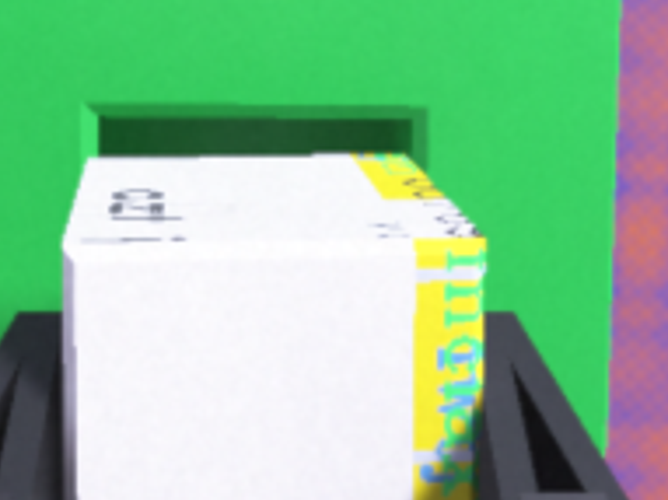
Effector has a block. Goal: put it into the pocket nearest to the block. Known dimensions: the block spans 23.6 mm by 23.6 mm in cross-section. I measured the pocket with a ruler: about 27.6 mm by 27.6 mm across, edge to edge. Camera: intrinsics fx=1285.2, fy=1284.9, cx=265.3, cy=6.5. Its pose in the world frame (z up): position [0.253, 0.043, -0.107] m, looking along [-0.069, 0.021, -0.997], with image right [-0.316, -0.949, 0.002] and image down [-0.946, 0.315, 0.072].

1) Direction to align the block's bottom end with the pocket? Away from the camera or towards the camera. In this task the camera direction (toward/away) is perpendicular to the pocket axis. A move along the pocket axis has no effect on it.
Away
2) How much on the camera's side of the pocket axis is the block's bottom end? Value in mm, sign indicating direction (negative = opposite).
+1.8
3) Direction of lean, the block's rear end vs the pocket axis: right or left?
Right
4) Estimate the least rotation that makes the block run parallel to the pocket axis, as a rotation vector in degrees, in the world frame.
[-4, 2, 0]
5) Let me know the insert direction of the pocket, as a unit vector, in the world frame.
[0.00, 0.00, -1.00]
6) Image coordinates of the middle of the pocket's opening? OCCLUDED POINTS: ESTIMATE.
[253, 274]
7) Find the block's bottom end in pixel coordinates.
[247, 309]
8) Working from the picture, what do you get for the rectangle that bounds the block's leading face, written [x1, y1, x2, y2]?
[98, 162, 392, 455]
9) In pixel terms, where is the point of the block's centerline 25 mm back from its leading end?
[275, 446]
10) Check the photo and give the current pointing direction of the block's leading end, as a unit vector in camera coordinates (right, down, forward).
[-0.08, -0.08, 0.99]
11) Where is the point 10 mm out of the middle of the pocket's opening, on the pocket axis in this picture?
[252, 309]
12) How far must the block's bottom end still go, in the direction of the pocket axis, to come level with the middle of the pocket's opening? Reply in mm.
15.6 mm
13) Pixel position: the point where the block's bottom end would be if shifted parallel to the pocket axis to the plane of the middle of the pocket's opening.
[249, 254]
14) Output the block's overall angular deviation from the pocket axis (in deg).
4°
